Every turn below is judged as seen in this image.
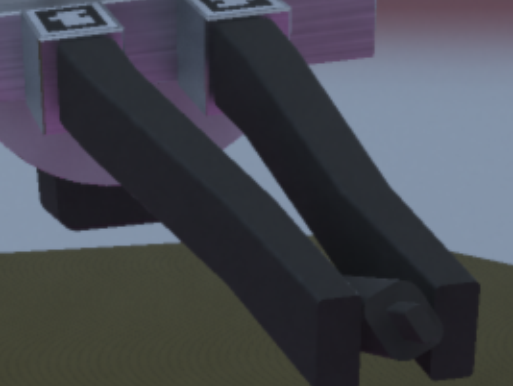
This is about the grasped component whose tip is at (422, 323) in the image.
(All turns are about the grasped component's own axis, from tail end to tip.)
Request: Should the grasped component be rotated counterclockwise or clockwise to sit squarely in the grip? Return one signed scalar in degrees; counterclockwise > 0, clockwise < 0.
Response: -22
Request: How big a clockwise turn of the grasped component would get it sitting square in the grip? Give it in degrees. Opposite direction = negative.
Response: +22
